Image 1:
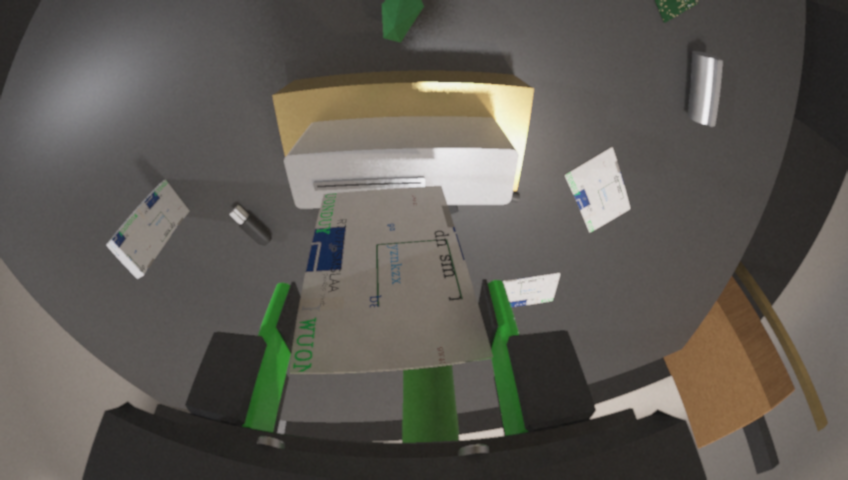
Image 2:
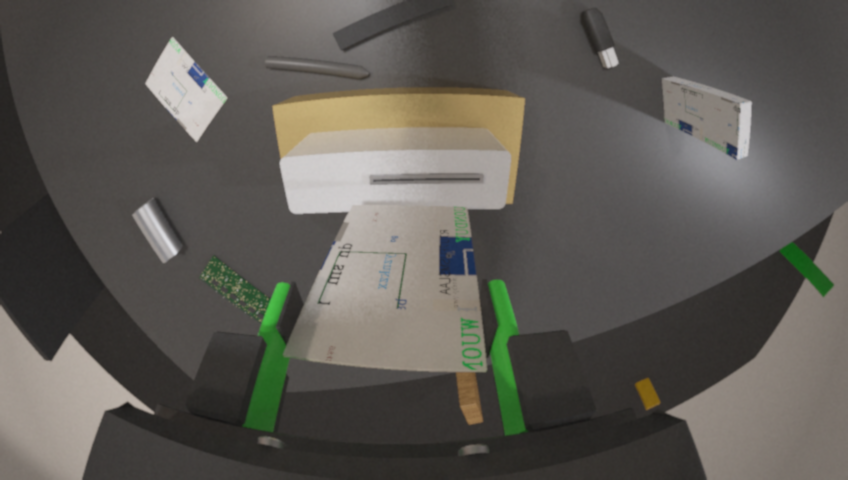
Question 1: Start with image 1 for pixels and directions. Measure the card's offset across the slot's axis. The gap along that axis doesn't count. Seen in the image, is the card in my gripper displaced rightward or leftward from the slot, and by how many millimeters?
Rightward, 7.3 mm
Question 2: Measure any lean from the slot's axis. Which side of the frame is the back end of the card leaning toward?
Right
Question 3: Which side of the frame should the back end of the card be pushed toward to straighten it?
Left
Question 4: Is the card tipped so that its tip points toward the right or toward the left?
Its tip points toward the left.
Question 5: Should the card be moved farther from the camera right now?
Yes
